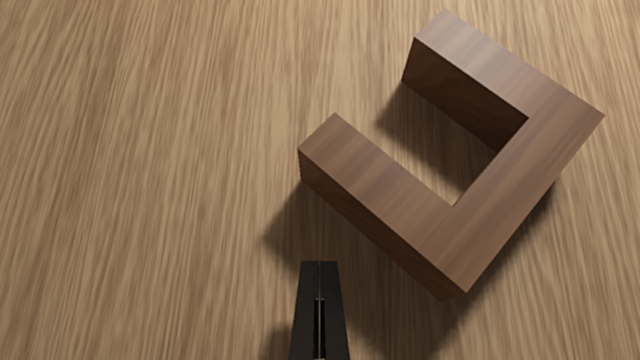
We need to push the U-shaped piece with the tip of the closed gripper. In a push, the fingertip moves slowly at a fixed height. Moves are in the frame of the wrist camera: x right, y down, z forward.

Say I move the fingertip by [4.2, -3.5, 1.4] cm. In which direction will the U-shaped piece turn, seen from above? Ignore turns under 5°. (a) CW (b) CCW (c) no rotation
c

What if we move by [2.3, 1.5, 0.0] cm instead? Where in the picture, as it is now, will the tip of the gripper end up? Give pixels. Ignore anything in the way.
[387, 328]

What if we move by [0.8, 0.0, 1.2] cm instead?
[340, 276]

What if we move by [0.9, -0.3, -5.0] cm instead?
[358, 325]

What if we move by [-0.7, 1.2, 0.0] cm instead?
[297, 321]
